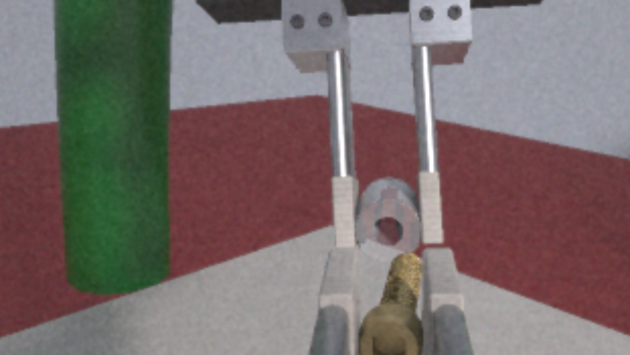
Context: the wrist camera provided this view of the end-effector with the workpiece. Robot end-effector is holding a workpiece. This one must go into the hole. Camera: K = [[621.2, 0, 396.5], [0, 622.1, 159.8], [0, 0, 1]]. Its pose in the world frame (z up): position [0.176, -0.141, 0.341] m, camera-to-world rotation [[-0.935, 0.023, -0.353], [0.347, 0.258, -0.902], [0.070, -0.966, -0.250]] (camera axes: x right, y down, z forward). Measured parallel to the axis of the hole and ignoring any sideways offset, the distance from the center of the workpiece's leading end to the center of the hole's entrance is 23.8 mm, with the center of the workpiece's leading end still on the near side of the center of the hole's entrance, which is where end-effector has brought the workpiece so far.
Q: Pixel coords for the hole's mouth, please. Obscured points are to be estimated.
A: [388, 231]

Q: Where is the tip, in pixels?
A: [406, 267]

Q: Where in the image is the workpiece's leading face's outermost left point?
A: [391, 266]

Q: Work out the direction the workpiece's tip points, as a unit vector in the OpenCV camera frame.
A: [0.11, -0.24, 0.97]

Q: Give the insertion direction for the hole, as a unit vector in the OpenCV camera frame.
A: [0.00, -0.21, 0.98]

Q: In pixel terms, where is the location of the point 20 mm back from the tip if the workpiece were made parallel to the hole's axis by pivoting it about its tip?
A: [408, 303]

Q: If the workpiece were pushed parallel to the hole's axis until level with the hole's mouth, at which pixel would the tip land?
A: [405, 235]

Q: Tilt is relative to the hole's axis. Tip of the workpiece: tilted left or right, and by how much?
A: Right by 6°

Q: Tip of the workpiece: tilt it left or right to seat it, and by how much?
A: Left by 6°

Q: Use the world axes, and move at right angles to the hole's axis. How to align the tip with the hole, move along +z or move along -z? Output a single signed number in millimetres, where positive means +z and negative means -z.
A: 0.7

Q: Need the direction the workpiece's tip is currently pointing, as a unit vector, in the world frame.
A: [-0.45, -0.90, 0.00]

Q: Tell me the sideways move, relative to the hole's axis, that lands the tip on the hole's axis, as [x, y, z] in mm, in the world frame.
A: [4.6, -1.7, 0.7]

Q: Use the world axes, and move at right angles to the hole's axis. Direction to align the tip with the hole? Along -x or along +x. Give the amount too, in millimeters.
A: +x, 4.6 mm

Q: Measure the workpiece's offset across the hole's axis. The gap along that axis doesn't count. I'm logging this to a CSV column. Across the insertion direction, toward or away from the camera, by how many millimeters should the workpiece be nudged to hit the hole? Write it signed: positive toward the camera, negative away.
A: 1.1

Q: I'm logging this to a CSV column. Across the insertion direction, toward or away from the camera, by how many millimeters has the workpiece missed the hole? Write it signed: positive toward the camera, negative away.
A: -1.1

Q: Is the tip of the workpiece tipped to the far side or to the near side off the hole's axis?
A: near side

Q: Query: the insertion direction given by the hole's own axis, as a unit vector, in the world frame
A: [-0.35, -0.94, -0.04]
